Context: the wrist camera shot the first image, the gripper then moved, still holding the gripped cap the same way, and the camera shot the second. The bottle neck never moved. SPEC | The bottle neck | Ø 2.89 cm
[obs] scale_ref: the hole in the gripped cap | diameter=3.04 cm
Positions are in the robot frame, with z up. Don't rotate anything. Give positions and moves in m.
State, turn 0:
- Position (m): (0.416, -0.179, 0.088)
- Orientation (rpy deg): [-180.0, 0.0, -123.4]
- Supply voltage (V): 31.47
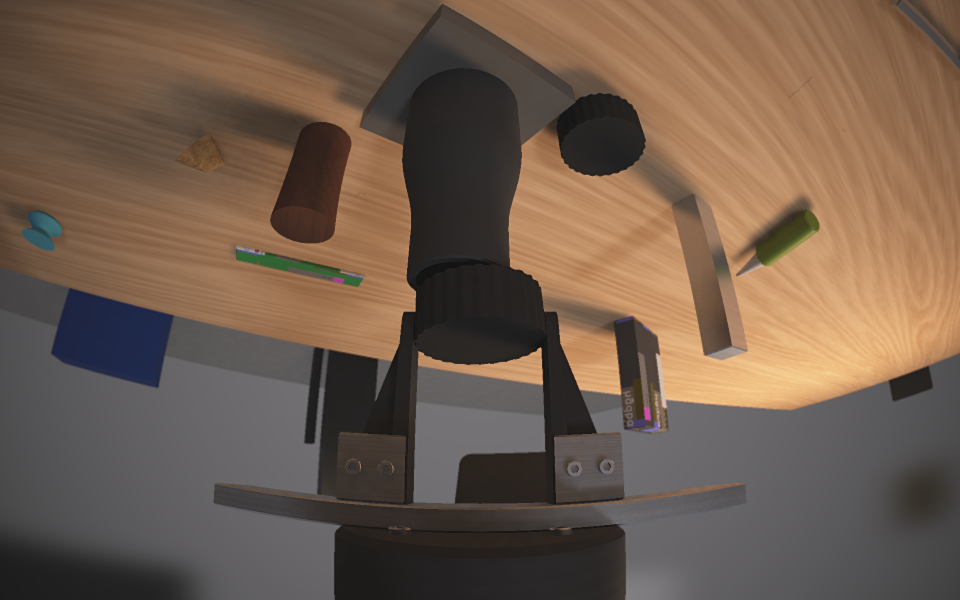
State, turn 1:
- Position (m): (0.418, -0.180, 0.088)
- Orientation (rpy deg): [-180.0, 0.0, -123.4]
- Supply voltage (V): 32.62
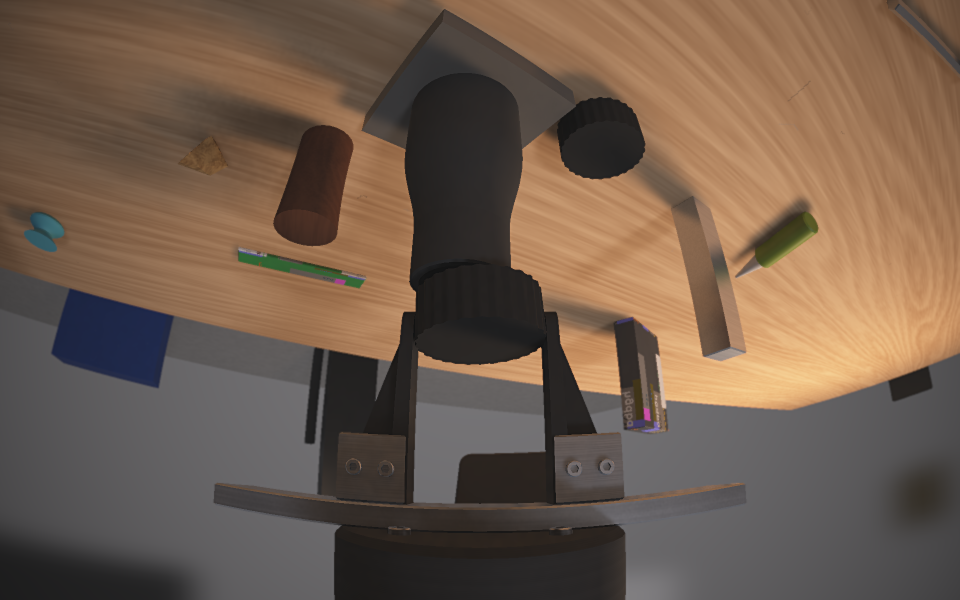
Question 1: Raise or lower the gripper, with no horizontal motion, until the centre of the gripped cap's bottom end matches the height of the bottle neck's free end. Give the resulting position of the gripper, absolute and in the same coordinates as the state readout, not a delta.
(0.418, -0.180, 0.084)
